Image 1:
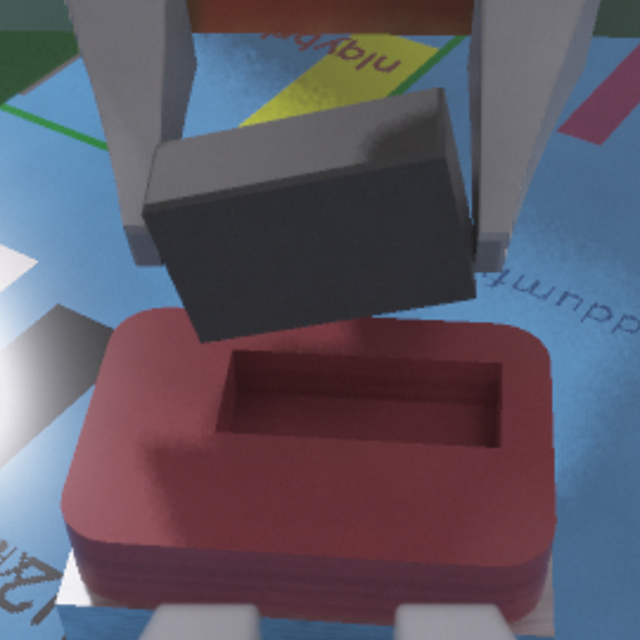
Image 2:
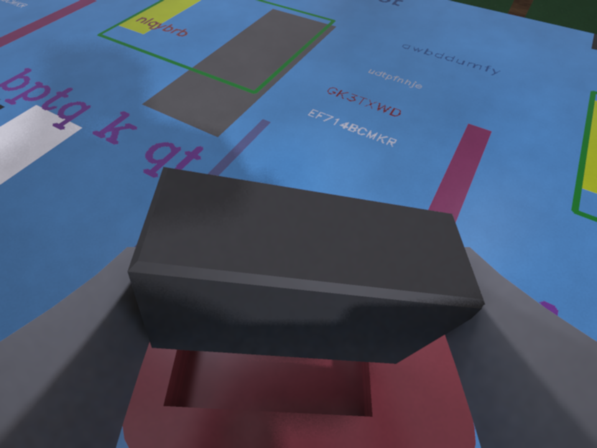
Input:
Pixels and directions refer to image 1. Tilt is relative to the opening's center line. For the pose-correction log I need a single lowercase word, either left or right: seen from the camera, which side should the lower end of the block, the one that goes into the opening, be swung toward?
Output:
left
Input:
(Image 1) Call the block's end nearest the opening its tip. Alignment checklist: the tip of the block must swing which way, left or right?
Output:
left
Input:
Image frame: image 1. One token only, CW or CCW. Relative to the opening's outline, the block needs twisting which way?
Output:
CW
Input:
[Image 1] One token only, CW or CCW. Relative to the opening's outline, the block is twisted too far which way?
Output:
CCW
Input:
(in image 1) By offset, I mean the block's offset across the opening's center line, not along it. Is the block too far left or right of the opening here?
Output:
left
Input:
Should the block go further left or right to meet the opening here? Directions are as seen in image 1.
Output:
right
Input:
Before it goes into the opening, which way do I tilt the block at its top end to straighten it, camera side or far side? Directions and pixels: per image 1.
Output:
Far side
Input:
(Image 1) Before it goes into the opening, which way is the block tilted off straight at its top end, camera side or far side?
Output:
Camera side
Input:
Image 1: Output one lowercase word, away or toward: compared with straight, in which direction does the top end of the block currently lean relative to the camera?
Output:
toward
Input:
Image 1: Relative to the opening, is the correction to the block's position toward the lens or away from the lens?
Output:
Away from the lens
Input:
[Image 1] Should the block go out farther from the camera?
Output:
Yes
